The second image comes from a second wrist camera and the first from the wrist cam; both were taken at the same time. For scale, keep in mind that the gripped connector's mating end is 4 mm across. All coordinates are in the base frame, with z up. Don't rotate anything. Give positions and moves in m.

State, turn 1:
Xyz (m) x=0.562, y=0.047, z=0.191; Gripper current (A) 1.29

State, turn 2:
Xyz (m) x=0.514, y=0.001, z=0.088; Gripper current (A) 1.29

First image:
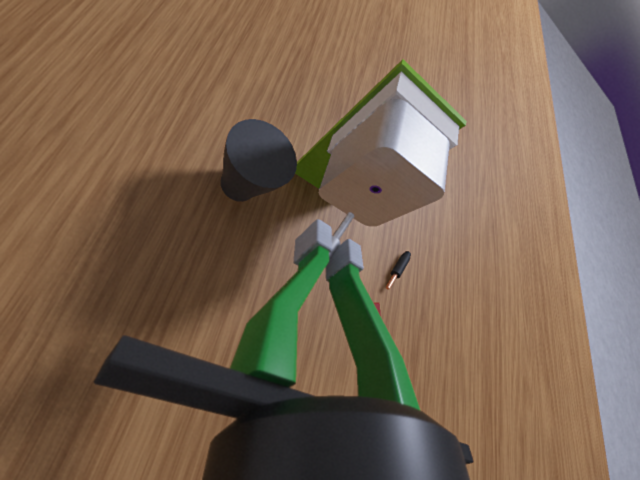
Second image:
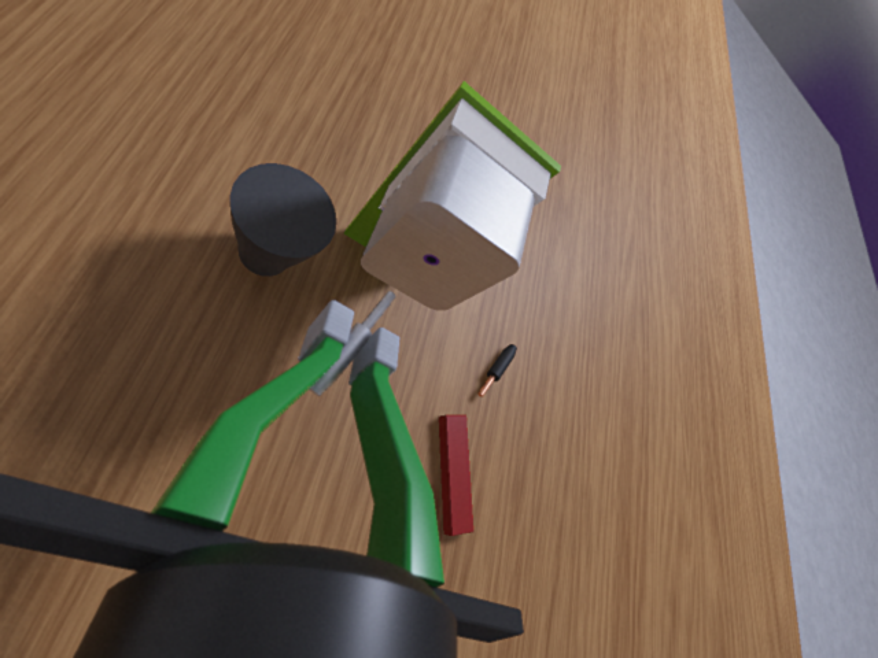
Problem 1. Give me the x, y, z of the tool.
x=0.514, y=0.001, z=0.088
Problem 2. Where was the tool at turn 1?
x=0.562, y=0.047, z=0.191
